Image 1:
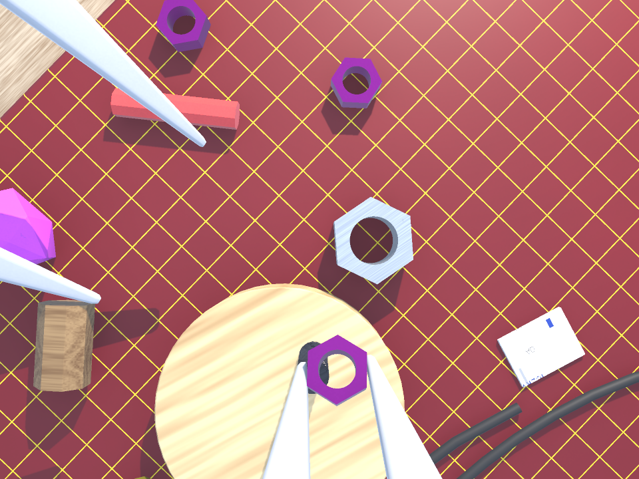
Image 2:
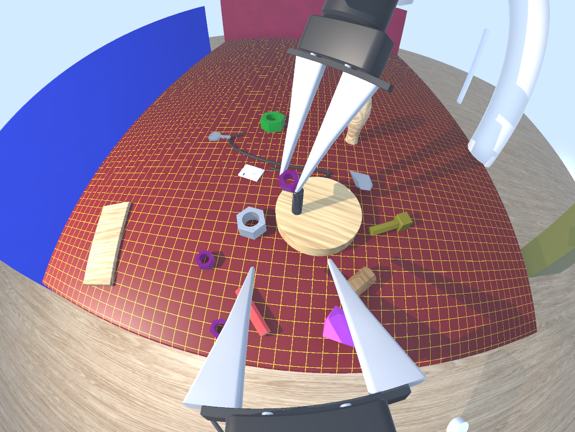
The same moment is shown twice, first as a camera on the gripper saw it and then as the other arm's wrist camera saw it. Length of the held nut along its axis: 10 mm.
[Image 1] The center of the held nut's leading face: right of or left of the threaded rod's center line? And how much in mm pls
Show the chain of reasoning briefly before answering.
Leading end at [337, 372], threaded rod at [312, 377]
Gap along the axis ≈ 4.8 mm
Pushed straight on, it lands at [337, 369]
Its miss has a component of 24.9 px right
Scale that way ≈ 2.87 px/mm
Offset = 24.9 / 2.87 = 8.7 mm
Final answer: 8.7 mm right
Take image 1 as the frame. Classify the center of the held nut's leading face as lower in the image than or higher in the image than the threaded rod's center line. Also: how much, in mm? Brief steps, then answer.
Leading end at [337, 372], threaded rod at [312, 377]
Gap along the axis ≈ 4.8 mm
Pushed straight on, it lands at [337, 369]
Its miss has a component of 8.5 px up in the image
Scale that way ≈ 2.87 px/mm
Offset = 8.5 / 2.87 = 3.0 mm
Final answer: 3.0 mm higher
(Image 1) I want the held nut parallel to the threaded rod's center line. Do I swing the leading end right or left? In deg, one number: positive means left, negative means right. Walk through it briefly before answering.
Leading end at [337, 372]
10 mm back along its center line: [337, 368]
If it were straight, that would be at [338, 379]
The difference has a component of 1.3 px left
At about 3.1 px/mm, that's 1.3 / 3.1 = 0.4 mm
Its tail end leans asin(0.4 / 10) = 2° that way, so its leading end points right
Final answer: 2
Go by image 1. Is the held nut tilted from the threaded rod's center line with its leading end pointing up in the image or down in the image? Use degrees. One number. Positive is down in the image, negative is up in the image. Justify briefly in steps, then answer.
Leading end at [337, 372]
10 mm back along its center line: [337, 368]
If it were straight, that would be at [338, 379]
The difference has a component of 10.3 px up in the image
At about 3.1 px/mm, that's 10.3 / 3.1 = 3.3 mm
Its tail end leans asin(3.3 / 10) = 19° that way, so its leading end points down in the image
Final answer: 19
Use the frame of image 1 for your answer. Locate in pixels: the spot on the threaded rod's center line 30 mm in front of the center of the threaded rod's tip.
[310, 402]
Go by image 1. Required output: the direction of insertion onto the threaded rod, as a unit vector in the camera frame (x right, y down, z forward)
[-0.01, 0.00, 1.00]
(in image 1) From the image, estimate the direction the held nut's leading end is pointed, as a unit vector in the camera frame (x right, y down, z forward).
[0.03, 0.33, 0.94]
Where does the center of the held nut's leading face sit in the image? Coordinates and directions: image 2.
[290, 183]
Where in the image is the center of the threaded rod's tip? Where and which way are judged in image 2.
[298, 190]
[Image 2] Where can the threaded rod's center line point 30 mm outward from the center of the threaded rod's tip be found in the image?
[299, 169]
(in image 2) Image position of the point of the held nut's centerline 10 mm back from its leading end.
[288, 178]
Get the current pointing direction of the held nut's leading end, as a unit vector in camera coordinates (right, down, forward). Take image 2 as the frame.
[0.23, 0.32, 0.92]
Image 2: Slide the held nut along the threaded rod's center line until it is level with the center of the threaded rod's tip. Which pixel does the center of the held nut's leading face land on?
[290, 186]
